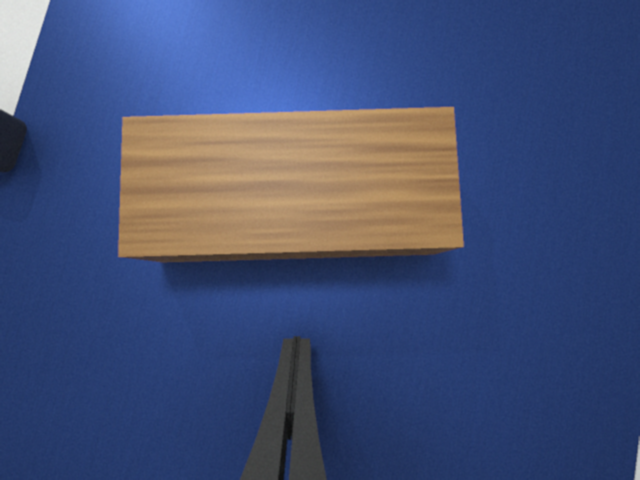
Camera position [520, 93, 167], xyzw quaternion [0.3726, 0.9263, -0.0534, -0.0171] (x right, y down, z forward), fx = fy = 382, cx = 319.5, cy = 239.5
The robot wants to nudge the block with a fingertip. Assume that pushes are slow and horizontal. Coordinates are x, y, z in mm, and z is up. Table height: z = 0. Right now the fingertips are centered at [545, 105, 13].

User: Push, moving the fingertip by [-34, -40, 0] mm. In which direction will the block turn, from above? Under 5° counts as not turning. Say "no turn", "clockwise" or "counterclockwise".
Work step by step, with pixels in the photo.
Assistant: The push goes from [297, 349] to [291, 217].
In the photo, it goes mostly up.
The center of mass is at [293, 192].
The push's line passes through the center of mass.
Pushing up, through the center of mass, slides it with almost no turn.
Answer: no turn
